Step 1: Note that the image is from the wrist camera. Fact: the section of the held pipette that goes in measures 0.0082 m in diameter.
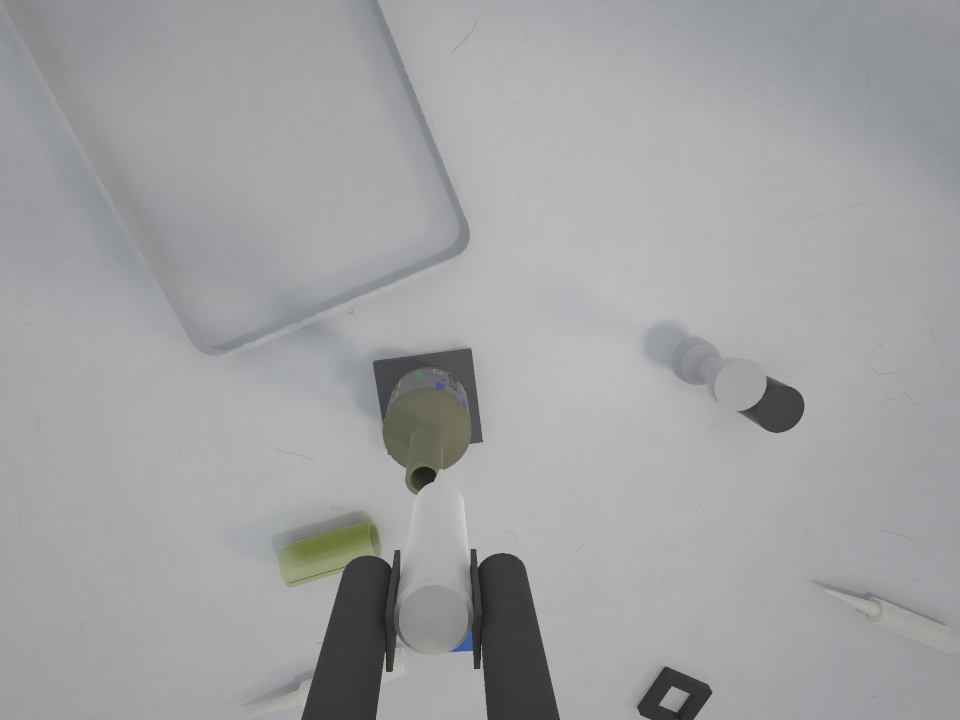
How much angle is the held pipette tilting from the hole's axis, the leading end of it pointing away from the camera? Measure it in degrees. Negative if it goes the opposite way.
11
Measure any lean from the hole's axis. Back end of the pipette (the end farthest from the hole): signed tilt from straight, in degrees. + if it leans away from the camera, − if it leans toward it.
-11°
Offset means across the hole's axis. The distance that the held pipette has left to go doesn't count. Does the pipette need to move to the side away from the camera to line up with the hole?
Yes
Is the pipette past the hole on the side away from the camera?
No
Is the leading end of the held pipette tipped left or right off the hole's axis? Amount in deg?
1° right
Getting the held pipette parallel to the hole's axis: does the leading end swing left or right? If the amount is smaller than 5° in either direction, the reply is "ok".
ok
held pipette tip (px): (441, 471)
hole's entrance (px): (424, 479)
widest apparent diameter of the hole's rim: 27 px
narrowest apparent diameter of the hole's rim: 25 px
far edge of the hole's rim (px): (423, 491)
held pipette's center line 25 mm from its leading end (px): (439, 492)
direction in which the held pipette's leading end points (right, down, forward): [-0.06, -0.03, 1.00]
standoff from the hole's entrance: 2.9 mm
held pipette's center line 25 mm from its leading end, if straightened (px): (441, 507)
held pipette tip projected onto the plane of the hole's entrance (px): (441, 467)
